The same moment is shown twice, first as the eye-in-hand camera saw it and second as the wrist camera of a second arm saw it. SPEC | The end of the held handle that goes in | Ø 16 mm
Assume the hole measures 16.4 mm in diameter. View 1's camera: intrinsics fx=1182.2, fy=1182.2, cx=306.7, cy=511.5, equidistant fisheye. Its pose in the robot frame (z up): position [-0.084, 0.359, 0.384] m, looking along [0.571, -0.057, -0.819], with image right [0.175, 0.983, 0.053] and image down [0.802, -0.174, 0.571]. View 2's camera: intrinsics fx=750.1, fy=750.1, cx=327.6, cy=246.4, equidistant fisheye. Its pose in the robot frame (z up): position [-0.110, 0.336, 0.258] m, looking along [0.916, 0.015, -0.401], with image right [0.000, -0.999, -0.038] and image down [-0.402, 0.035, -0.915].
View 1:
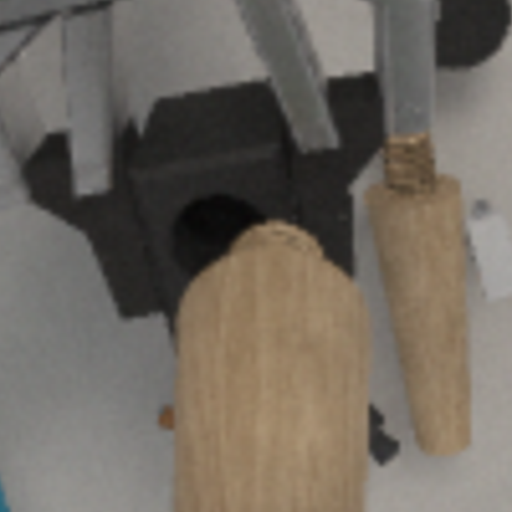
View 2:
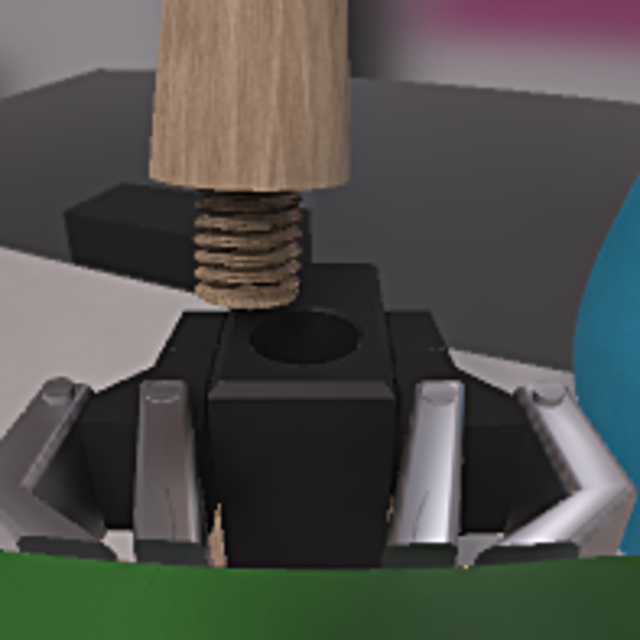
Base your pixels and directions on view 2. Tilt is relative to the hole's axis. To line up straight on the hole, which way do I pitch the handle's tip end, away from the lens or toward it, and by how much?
Away from the lens, 10°
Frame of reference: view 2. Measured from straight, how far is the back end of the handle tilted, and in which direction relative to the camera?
10°, away from the camera
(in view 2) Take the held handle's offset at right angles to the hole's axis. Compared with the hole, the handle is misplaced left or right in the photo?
Left
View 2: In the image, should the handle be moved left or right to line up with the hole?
Right
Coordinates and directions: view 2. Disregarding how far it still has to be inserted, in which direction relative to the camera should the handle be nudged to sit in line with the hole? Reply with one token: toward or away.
toward
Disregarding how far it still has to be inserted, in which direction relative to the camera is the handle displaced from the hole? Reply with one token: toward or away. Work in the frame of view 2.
away
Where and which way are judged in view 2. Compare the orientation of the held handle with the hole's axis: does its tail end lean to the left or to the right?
right
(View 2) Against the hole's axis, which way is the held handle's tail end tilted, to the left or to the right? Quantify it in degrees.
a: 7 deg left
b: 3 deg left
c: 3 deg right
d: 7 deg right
c
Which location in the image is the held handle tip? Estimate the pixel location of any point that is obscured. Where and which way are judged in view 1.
[275, 261]
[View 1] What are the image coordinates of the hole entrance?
[220, 242]
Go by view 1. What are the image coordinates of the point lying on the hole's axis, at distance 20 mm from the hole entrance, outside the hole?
[214, 293]
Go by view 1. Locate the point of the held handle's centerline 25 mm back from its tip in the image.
[273, 357]
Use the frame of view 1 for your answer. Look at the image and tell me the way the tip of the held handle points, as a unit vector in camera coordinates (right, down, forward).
[-0.01, -0.72, 0.70]
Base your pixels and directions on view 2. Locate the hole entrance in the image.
[304, 333]
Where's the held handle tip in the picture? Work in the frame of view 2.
[247, 294]
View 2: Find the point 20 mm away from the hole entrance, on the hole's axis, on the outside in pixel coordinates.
[303, 206]
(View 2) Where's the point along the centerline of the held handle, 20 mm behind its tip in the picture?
[250, 161]
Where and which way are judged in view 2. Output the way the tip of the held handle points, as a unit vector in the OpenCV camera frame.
[-0.04, 0.97, 0.23]
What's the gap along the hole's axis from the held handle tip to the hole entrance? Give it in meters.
0.0049 m
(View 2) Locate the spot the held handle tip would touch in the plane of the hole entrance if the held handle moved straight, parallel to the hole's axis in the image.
[248, 323]
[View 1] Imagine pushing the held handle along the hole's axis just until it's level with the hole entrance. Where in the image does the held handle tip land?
[275, 250]
